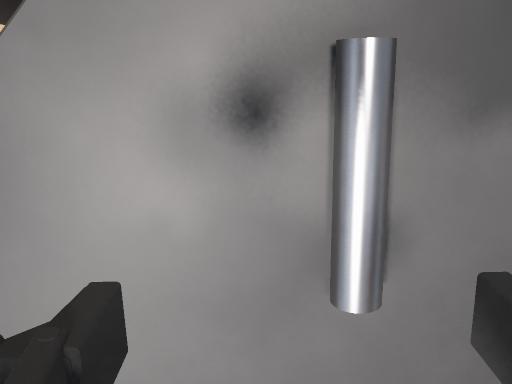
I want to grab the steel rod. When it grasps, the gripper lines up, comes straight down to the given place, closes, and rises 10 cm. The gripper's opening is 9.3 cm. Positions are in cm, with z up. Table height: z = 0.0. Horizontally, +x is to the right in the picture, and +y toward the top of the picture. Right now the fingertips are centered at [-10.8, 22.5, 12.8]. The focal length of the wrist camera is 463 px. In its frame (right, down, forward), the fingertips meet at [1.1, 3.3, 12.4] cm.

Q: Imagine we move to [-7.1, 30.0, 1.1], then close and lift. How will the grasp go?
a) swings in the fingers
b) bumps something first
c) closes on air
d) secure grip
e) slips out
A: a

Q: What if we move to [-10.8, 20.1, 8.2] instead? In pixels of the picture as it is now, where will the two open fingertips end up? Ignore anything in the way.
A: [162, 311] and [409, 305]

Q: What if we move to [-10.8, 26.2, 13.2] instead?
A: [110, 186] and [498, 176]

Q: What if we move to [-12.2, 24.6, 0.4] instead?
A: [161, 155] and [342, 150]

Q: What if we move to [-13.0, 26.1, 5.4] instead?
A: [113, 142] and [345, 136]

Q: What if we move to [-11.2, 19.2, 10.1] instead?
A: [143, 363] and [414, 356]

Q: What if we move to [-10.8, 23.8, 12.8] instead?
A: [121, 271] and [479, 262]

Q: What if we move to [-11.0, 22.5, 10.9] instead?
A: [136, 285] and [438, 277]
